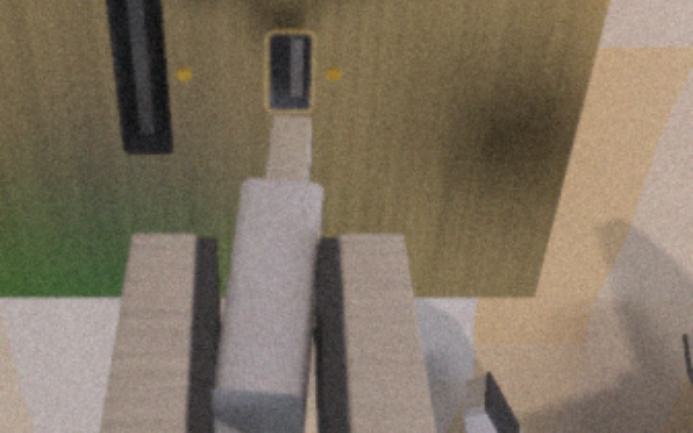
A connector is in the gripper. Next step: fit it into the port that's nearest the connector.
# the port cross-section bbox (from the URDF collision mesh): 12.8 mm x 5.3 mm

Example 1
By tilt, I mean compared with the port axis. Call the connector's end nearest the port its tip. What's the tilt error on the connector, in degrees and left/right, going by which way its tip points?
6.0° right
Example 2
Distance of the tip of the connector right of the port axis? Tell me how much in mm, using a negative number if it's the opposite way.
0
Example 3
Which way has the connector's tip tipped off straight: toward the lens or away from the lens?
Toward the lens, by 4.0°.
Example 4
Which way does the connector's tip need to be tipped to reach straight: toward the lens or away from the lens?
Away from the lens, by 4.0°.
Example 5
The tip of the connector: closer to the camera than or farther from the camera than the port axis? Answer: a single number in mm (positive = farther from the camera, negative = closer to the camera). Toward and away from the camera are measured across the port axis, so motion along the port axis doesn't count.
3
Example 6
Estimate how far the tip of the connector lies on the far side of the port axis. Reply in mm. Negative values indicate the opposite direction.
3
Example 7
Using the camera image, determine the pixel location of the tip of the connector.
(292, 147)
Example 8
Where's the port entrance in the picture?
(290, 73)
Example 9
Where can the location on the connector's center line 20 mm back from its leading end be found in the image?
(275, 286)
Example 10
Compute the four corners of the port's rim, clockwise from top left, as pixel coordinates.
(269, 34), (312, 34), (310, 110), (269, 110)
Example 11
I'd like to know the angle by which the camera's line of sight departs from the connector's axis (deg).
49.9
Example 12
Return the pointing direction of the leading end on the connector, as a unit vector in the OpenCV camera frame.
[0.10, -0.74, 0.66]
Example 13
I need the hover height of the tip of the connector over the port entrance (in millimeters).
10
